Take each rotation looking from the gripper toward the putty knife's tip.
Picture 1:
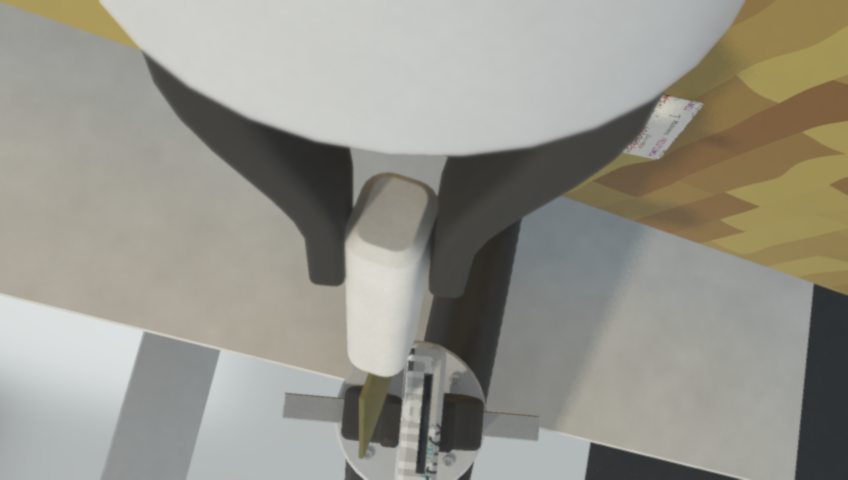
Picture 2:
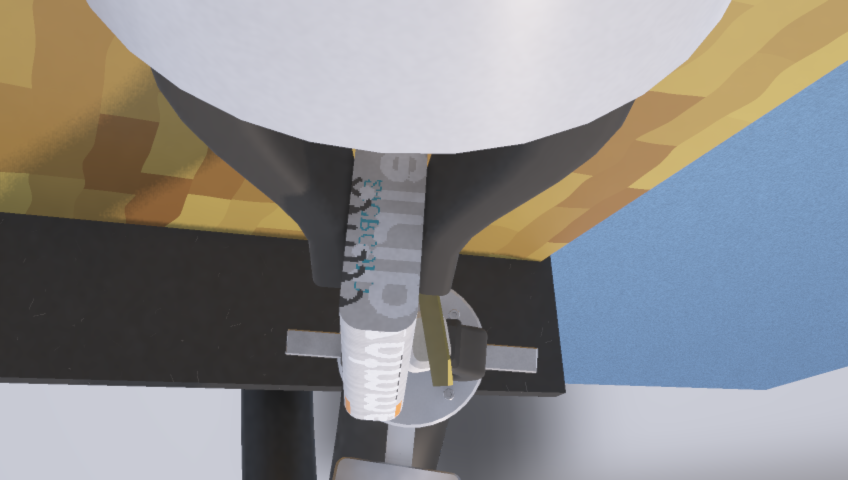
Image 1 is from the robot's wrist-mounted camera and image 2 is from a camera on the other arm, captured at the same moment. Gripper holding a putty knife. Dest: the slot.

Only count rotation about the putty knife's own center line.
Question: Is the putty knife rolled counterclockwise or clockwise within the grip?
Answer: Clockwise

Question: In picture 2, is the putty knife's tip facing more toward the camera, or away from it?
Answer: Toward

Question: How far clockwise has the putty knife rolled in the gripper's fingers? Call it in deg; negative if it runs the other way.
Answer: 14
